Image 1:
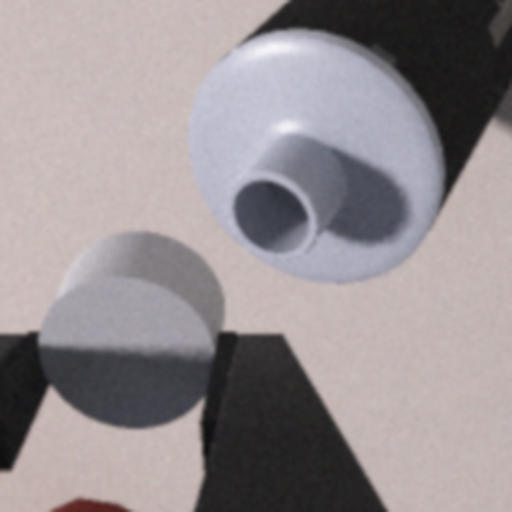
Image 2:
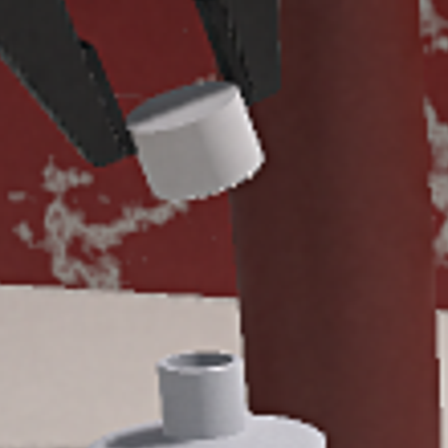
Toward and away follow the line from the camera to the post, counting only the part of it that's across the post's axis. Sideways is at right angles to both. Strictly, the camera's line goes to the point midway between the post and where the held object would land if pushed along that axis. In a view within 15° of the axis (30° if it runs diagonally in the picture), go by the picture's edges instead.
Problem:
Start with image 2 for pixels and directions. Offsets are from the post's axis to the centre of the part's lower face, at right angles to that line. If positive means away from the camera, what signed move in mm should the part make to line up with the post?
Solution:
+5.0 mm
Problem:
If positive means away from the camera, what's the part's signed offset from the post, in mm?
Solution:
-5.0 mm
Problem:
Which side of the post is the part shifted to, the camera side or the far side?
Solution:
The camera side, 5.0 mm.
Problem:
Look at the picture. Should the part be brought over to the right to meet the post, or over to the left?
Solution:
left
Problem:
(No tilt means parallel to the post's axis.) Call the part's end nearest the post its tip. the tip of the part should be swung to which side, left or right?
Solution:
left
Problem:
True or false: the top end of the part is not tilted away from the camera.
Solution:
True
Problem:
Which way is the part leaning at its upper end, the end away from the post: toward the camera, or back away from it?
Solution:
Toward the camera
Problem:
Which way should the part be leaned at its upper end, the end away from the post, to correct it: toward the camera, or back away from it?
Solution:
Back away from it
